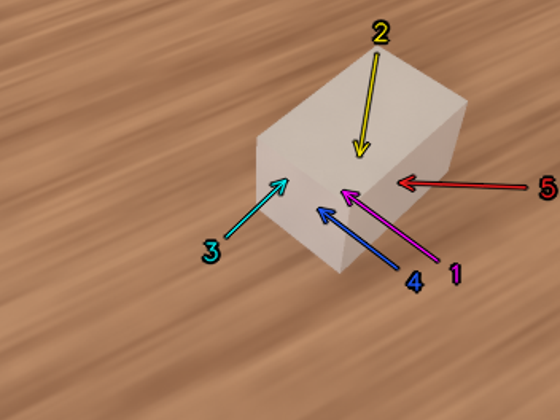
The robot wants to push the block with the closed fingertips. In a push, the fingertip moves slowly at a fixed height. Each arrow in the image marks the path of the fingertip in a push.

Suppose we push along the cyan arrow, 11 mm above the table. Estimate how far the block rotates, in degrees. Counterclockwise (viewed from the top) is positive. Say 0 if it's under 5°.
-10
